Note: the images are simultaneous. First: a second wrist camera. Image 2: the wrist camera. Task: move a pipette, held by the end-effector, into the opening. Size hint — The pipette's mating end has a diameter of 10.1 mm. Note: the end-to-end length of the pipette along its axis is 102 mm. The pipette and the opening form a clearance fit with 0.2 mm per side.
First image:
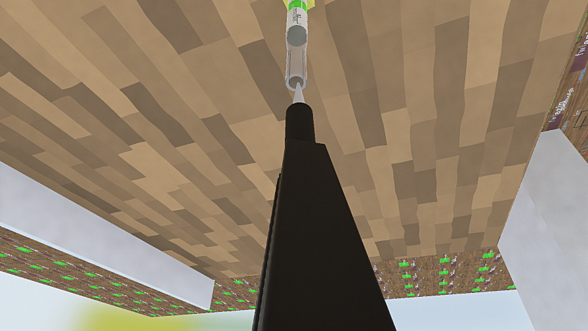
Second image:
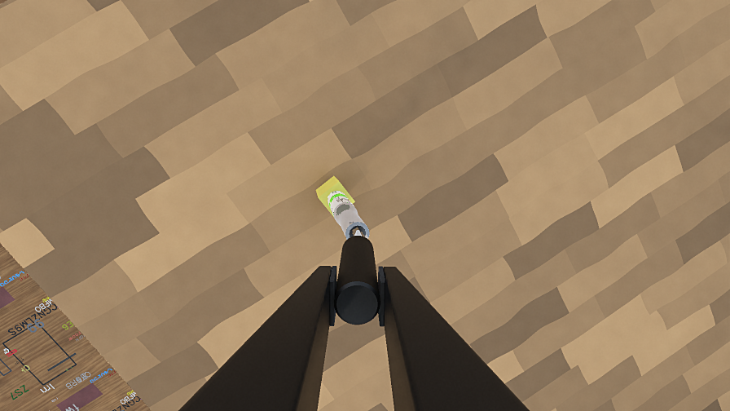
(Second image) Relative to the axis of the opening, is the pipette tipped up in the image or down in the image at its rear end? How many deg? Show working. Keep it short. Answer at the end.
Leading end at (358, 231)
50 mm back along its center line: (357, 257)
If it were straight, that would be at (373, 255)
The difference has a component of 0.9 px down in the image
At about 1.96 px/mm, that's 0.9 / 1.96 = 0.5 mm
Its rear end leans asin(0.5 / 50) = 1° that way, so its leading end points up in the image
Answer: 1° down
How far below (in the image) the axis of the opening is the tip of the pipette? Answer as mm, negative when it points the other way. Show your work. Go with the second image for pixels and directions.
Leading end at (358, 231), opening at (357, 233)
Gap along the axis ≈ 0.3 mm
Pushed straight in, it lands at (357, 231)
Its miss has a component of 2.5 px up in the image
Scale that way ≈ 1.55 px/mm
Offset = 2.5 / 1.55 = 1.6 mm
Answer: -1.6
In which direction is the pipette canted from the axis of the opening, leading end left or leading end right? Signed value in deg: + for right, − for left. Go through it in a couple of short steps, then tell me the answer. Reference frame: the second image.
Leading end at (358, 231)
50 mm back along its center line: (357, 257)
If it were straight, that would be at (373, 255)
The difference has a component of 15.5 px left
At about 2.01 px/mm, that's 15.5 / 2.01 = 7.7 mm
Its rear end leans asin(7.7 / 50) = 9° that way, so its leading end points right
Answer: 9
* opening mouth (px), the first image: (296, 82)
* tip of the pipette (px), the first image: (298, 83)
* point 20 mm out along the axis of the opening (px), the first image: (295, 100)
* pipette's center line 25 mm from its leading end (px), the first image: (298, 101)
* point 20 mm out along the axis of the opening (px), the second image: (362, 242)
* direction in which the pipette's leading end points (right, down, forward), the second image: [-0.01, -0.17, 0.98]
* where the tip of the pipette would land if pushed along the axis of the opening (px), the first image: (298, 83)
